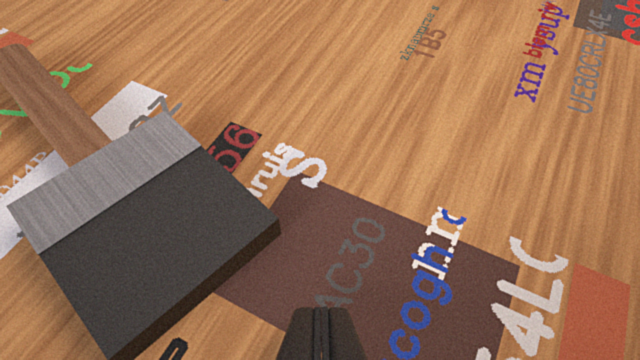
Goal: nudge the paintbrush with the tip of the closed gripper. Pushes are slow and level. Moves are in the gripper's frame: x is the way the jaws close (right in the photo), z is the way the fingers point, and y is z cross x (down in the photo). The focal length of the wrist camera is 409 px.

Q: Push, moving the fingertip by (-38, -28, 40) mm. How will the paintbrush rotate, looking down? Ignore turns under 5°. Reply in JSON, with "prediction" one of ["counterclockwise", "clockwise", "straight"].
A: {"prediction": "counterclockwise"}

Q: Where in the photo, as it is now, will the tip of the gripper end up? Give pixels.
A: (218, 183)
